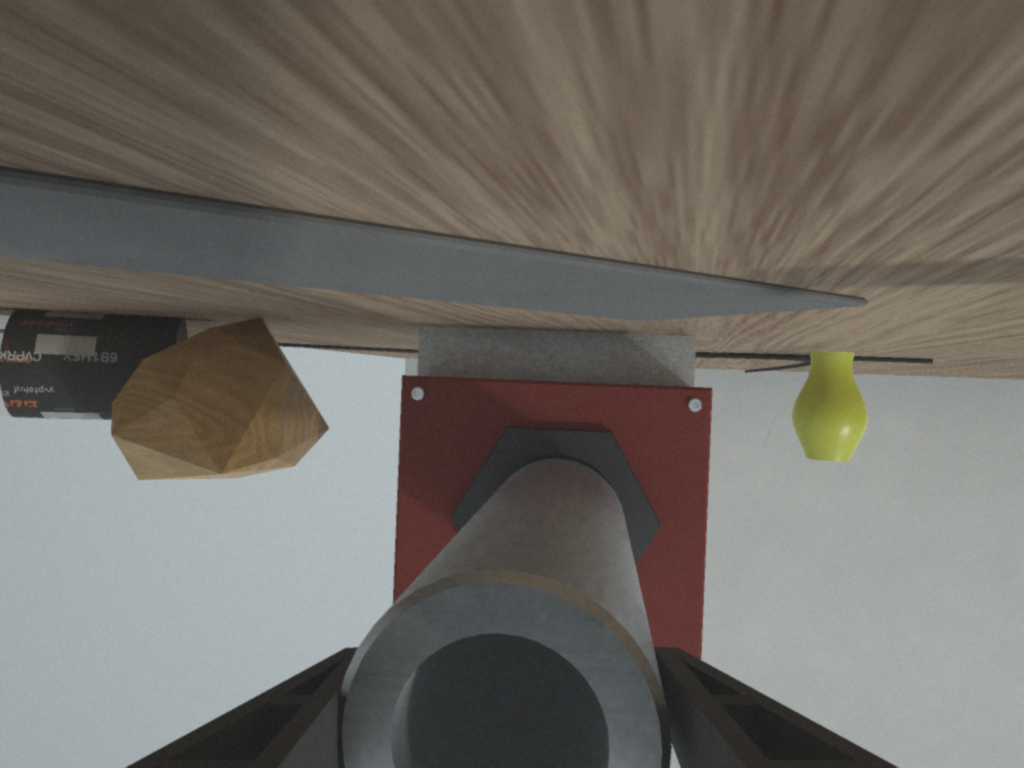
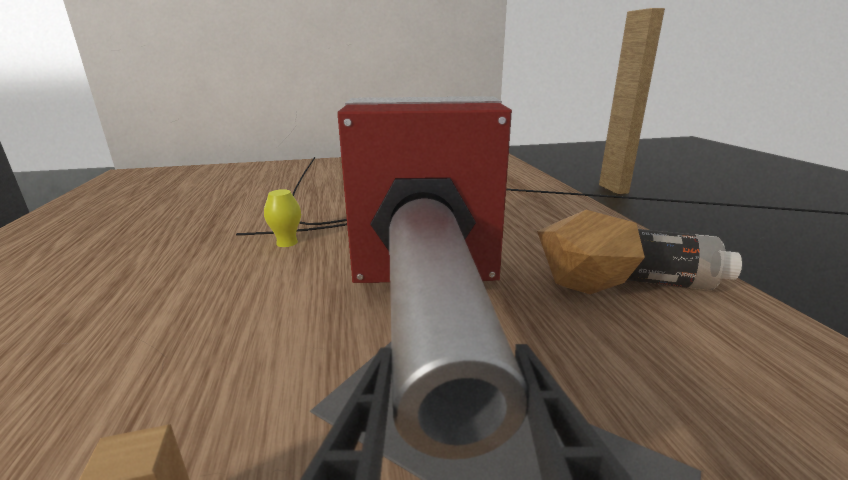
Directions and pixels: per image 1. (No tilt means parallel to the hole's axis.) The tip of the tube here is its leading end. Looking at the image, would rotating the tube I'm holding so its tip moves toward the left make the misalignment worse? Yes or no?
No
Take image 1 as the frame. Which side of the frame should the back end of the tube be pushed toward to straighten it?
Right
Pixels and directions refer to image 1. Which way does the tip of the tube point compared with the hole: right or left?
Right
